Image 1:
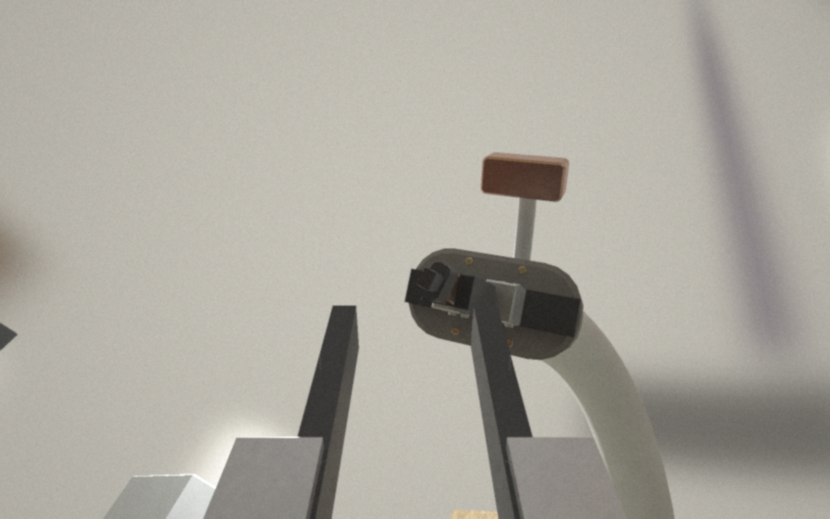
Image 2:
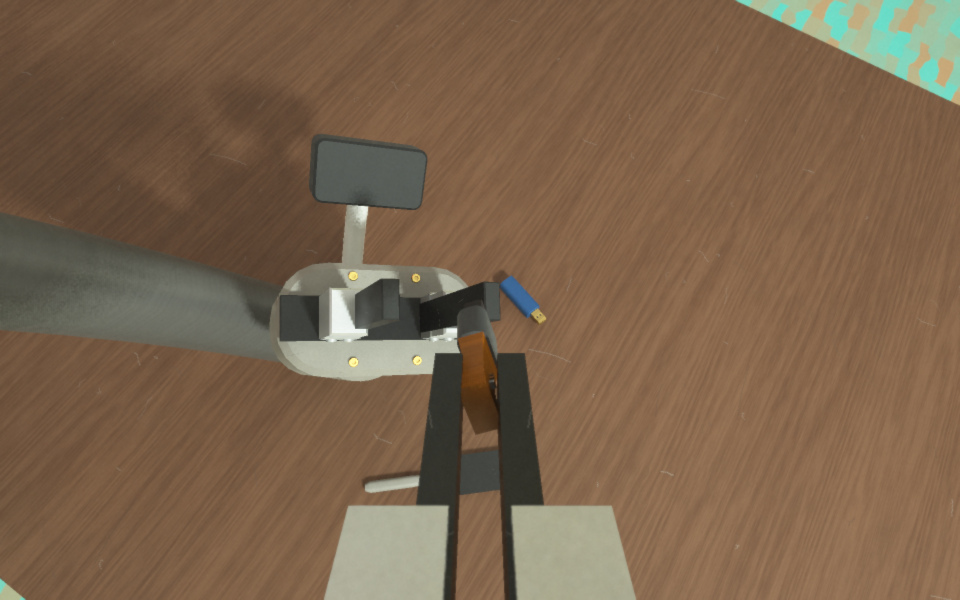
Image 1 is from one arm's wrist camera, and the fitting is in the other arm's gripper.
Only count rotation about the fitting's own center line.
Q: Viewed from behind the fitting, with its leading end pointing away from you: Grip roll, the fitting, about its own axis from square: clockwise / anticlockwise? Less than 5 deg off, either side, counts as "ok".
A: Anticlockwise
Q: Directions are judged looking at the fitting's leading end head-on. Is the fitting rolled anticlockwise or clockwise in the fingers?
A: Clockwise
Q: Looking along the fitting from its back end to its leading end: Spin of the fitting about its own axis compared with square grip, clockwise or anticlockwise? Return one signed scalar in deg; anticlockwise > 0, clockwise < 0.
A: 17.3
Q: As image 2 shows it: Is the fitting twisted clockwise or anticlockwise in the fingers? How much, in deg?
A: Anticlockwise, 17.3 deg
